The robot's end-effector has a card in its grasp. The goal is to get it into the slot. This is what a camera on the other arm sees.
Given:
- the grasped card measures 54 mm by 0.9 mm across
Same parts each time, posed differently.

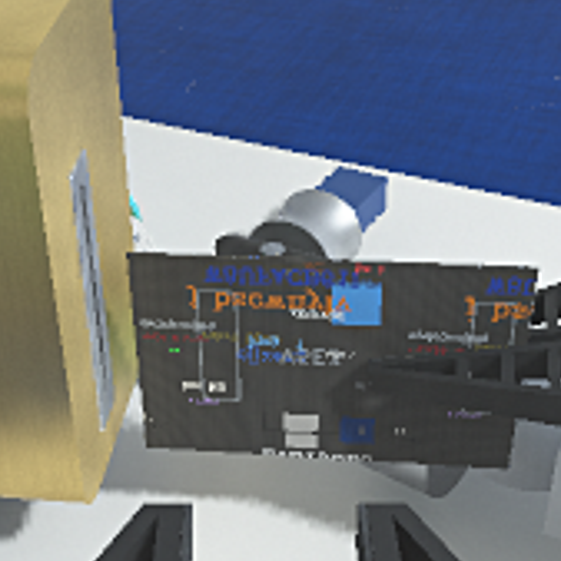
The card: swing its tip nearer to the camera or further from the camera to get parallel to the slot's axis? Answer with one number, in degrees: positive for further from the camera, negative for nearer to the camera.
+0.9
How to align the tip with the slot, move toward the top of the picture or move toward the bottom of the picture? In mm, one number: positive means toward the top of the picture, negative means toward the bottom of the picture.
+12.2
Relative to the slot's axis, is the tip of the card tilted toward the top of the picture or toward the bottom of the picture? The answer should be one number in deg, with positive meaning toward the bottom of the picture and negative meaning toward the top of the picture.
+0.7
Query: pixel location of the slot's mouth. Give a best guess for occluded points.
(95, 298)
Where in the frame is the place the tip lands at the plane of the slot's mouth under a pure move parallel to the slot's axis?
(101, 353)
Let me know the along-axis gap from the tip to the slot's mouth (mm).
8.3

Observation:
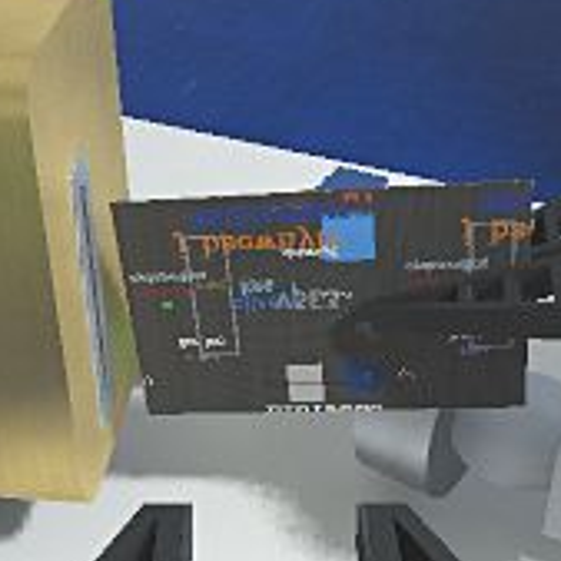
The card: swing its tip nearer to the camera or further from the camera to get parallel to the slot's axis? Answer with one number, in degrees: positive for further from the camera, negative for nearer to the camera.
-1.4
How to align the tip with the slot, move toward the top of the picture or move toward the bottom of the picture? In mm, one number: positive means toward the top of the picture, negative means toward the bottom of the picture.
+3.1
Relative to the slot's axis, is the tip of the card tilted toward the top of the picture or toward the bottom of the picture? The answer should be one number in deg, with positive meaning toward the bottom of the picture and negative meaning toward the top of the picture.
+5.1
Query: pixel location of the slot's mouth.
(95, 298)
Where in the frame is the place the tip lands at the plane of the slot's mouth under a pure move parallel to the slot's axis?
(96, 312)
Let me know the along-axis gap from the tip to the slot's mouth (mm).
7.8

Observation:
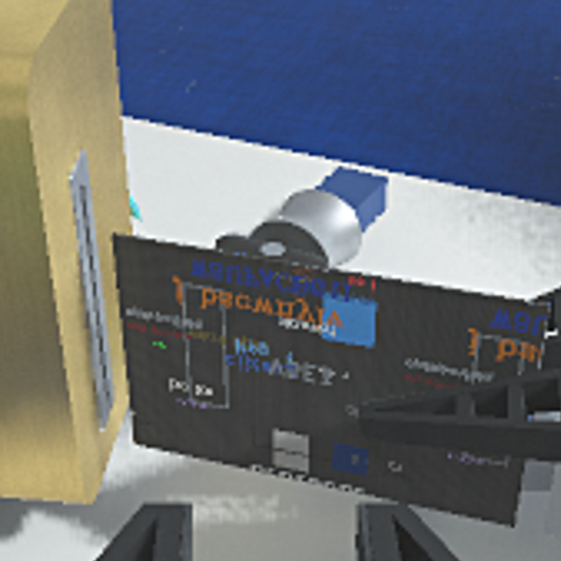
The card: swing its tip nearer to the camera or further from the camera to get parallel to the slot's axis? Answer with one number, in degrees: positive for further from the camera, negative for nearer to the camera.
-9.8
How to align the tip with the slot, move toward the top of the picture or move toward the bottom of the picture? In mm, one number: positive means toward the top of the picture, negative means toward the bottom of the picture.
+9.8
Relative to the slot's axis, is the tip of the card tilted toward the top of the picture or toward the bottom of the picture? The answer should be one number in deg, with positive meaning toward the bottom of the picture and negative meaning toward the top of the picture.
-6.7
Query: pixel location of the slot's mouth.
(95, 298)
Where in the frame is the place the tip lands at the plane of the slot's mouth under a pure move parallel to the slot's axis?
(80, 342)
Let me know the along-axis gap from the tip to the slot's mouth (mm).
9.6

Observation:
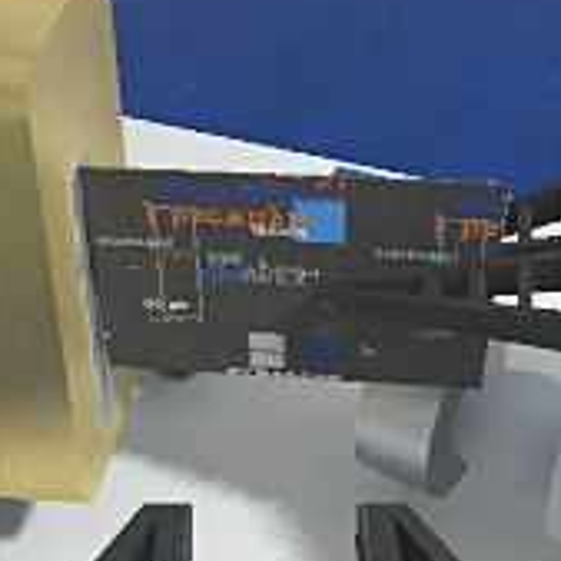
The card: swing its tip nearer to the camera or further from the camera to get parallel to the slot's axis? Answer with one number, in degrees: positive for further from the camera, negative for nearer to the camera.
0.0
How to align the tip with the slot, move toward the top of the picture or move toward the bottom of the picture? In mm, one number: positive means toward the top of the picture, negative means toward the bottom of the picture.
-5.5
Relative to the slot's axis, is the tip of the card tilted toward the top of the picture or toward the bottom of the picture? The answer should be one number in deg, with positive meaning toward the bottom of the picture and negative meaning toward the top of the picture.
0.0
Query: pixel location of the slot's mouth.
(95, 298)
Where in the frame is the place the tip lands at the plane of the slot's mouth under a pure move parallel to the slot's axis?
(94, 273)
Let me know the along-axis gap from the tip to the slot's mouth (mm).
0.2

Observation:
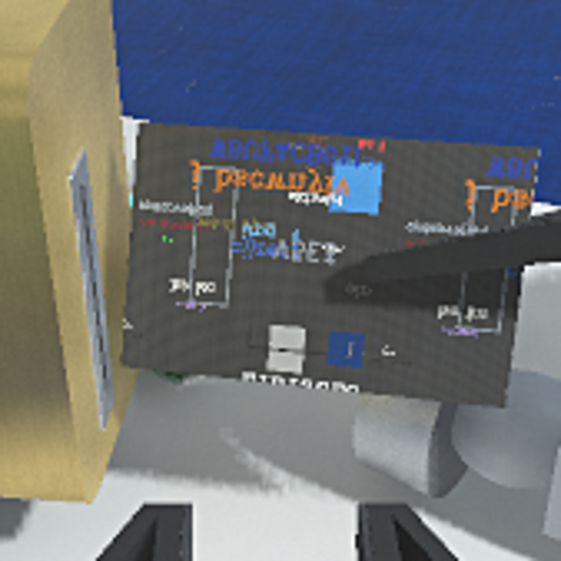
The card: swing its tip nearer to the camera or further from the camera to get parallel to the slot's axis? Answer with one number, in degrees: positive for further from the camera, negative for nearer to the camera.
-3.4
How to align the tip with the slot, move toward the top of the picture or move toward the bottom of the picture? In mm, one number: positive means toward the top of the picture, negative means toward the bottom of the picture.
-11.8
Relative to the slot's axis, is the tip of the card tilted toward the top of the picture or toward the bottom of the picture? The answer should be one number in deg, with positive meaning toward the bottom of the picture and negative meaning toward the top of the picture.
-2.2
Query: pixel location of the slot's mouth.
(95, 298)
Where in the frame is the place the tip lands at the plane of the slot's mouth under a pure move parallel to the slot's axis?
(103, 245)
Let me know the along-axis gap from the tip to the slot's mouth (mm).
6.0

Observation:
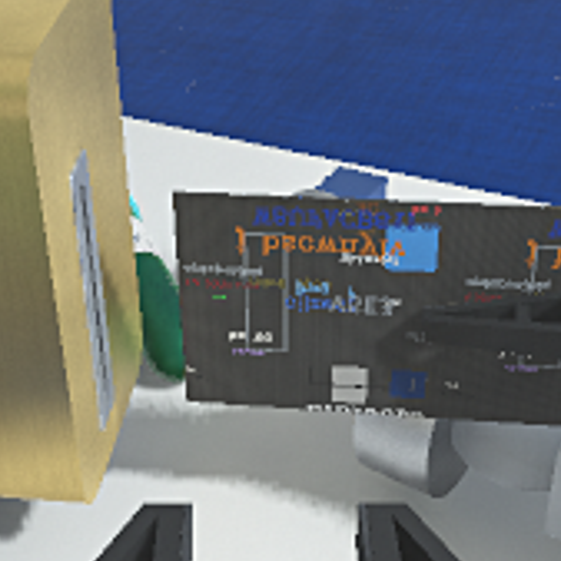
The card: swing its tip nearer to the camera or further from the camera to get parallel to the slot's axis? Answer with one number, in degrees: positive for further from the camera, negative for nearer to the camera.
0.0
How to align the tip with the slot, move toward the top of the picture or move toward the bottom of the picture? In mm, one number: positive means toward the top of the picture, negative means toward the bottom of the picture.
0.0
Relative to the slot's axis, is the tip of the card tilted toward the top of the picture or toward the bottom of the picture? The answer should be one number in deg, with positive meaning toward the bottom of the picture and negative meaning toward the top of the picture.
0.0
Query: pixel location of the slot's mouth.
(95, 298)
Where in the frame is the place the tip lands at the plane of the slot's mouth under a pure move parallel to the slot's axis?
(95, 298)
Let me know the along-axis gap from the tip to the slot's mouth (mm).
19.1
